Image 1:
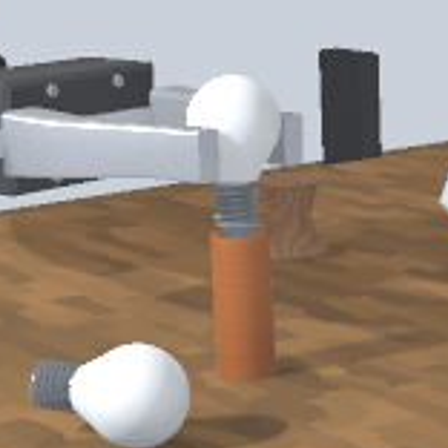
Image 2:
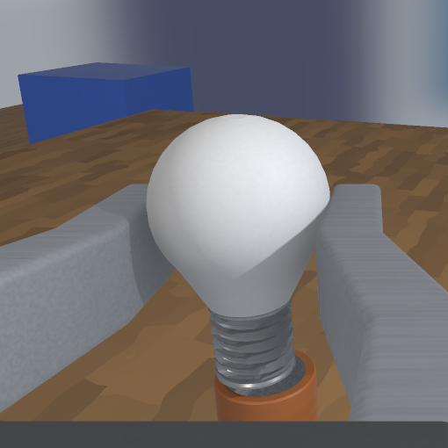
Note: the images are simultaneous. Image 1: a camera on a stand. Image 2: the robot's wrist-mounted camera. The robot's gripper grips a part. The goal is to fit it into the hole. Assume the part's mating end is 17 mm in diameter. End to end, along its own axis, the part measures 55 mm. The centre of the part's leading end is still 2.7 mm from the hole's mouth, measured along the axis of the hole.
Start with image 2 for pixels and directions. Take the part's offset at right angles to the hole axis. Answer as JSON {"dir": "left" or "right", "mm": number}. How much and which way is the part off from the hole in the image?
{"dir": "left", "mm": 2}
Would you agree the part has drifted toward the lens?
Yes
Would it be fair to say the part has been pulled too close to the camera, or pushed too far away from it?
pulled
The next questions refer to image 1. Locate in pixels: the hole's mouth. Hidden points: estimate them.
[240, 232]
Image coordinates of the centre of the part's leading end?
[237, 223]
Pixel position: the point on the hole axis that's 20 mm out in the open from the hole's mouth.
[237, 179]
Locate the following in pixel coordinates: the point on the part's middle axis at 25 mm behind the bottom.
[234, 157]
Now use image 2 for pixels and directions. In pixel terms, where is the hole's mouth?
[265, 372]
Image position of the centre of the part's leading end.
[256, 368]
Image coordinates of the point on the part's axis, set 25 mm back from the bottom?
[246, 261]
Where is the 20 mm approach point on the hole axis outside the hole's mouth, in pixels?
[260, 290]
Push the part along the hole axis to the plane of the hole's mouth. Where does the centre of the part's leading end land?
[257, 379]
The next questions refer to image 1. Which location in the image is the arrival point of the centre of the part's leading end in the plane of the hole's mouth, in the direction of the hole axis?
[237, 231]
